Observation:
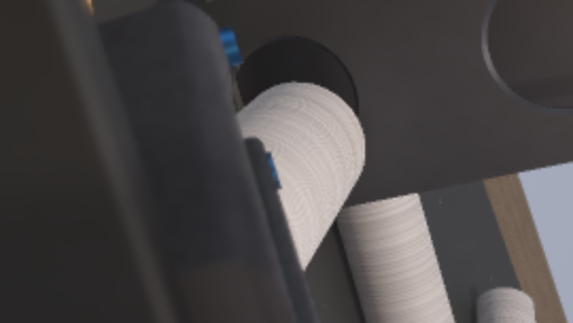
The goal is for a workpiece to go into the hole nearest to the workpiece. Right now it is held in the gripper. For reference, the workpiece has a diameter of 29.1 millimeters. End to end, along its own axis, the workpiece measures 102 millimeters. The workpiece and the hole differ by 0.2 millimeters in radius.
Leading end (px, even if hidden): (302, 143)
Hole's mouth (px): (290, 105)
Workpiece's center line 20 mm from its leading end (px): (279, 170)
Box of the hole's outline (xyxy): [228, 40, 353, 168]
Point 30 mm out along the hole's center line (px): (246, 132)
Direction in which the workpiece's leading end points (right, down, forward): [0.31, -0.23, 0.92]
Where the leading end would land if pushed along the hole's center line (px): (303, 142)
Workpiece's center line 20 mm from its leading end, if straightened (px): (275, 165)
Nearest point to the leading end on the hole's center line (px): (288, 105)
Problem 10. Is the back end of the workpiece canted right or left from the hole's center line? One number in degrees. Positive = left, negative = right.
-2
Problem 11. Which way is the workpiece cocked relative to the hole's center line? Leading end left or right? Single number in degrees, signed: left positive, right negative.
2
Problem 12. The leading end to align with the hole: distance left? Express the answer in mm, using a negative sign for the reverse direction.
3
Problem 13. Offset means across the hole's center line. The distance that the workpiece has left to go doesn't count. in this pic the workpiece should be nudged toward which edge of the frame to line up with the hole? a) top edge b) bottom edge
a
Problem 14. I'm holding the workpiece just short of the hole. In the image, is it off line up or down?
down
